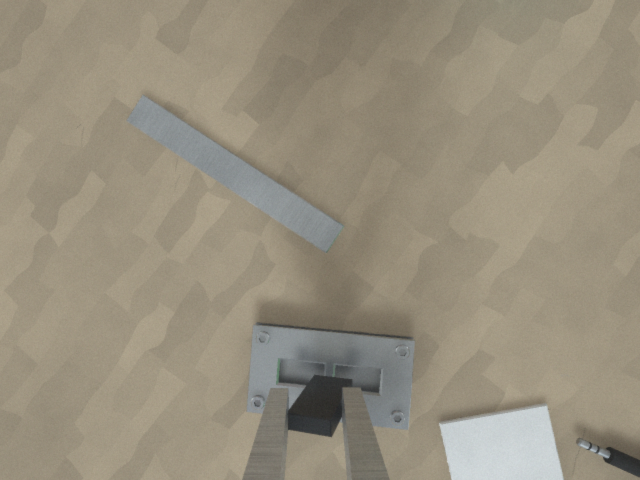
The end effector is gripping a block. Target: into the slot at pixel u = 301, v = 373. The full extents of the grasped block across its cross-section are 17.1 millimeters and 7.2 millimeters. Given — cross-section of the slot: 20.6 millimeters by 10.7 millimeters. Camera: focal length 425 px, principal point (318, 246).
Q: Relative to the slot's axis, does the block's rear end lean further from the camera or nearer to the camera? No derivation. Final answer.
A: Further

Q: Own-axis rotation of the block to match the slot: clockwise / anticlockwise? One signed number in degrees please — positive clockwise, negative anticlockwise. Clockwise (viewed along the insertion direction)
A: 4.9

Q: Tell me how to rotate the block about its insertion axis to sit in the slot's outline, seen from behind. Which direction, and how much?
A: Clockwise, 4.9 degrees

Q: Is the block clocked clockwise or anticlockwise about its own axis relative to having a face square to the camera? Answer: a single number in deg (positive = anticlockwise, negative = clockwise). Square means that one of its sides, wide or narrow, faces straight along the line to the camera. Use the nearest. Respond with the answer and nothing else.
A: 30.3

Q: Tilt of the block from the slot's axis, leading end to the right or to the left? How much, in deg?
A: 10.7 degrees right
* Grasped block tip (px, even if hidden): (333, 384)
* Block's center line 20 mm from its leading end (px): (318, 409)
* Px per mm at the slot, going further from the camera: 2.2
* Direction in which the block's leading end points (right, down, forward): [0.33, -0.18, 0.93]
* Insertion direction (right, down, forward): [0.09, 0.00, 1.00]
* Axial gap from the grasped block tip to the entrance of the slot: 9.5 mm
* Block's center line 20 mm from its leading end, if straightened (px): (331, 400)
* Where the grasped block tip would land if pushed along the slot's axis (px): (334, 377)
